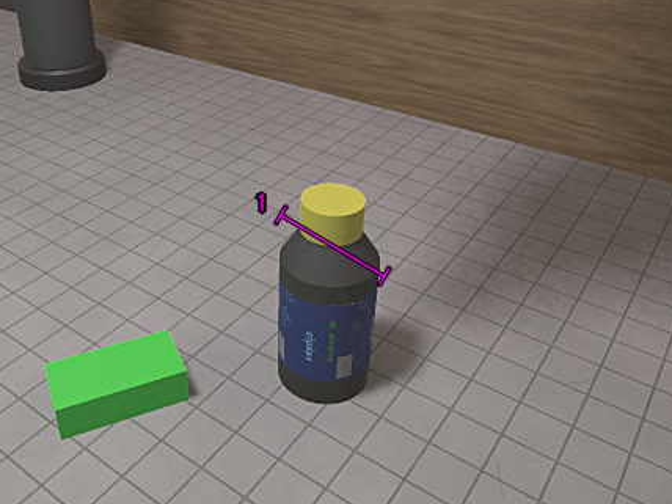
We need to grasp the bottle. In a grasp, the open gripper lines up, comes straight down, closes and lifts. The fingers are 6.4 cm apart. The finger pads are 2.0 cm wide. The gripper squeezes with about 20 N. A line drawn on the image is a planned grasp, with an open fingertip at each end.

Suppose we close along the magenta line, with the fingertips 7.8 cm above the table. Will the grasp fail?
No.
